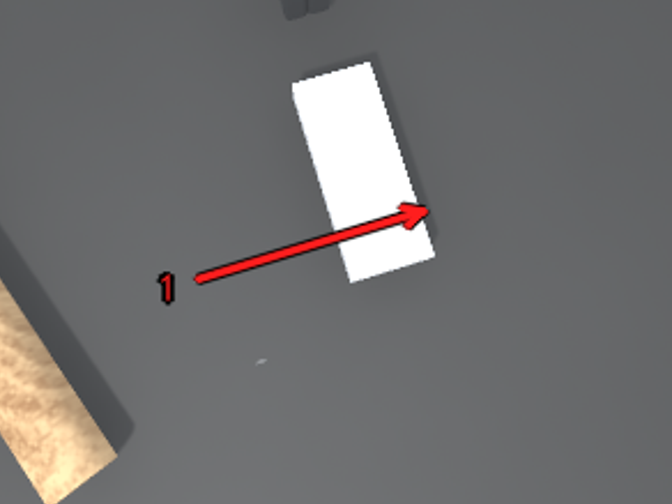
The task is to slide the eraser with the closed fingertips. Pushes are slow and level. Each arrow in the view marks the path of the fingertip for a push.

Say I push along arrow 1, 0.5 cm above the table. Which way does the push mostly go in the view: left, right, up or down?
right

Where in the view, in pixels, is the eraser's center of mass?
(359, 172)

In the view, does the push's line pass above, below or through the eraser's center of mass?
Below it

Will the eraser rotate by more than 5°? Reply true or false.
true
